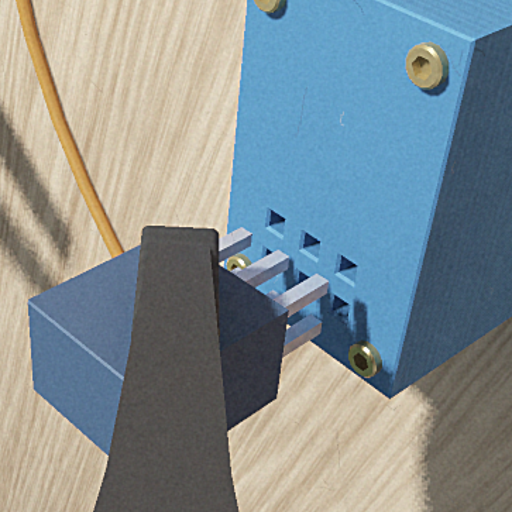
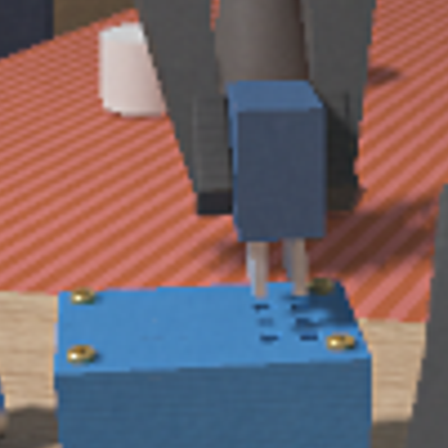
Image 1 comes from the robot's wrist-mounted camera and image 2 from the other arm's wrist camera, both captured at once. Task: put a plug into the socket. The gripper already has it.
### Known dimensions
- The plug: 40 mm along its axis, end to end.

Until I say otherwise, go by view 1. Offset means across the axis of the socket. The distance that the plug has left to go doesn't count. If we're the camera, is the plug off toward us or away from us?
toward us

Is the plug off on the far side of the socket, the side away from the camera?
No

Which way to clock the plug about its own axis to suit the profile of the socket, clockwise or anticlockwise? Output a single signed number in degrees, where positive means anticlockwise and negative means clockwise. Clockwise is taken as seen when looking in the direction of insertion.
-1

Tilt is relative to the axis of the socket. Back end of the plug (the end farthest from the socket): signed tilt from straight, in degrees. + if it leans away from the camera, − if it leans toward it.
-2°

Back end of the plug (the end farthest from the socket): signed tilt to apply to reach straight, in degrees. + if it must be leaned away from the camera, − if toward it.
2°
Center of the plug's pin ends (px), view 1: [280, 279]
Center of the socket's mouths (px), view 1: [306, 265]
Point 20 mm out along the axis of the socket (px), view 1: [217, 313]
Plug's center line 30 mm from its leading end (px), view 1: [137, 362]
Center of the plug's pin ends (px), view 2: [275, 280]
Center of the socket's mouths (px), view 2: [286, 320]
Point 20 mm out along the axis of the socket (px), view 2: [286, 230]
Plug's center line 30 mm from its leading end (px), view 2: [273, 140]
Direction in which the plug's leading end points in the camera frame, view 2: [-0.04, 0.94, 0.33]
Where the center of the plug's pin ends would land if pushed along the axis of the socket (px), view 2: [275, 317]
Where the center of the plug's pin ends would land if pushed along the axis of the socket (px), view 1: [316, 260]
